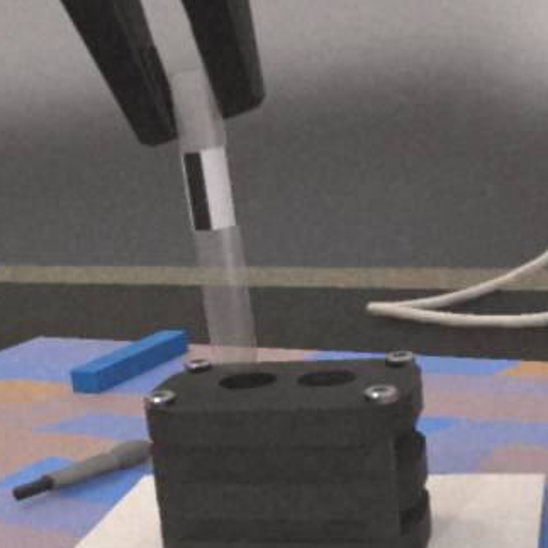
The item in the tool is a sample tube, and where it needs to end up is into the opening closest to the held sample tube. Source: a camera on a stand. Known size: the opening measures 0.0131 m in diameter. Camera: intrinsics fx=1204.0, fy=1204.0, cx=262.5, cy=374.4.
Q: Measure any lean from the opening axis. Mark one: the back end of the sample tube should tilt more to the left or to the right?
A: right
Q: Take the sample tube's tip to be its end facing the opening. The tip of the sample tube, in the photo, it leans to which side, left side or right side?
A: right
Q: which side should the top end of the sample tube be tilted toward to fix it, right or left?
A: right
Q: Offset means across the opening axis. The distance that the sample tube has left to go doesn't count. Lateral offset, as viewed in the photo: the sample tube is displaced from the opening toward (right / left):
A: Left
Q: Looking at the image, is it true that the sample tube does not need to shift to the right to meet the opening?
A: No
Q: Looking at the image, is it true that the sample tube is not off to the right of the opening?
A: Yes
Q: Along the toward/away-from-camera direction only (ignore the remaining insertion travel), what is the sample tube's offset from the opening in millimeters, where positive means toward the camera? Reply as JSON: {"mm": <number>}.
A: {"mm": 4.5}
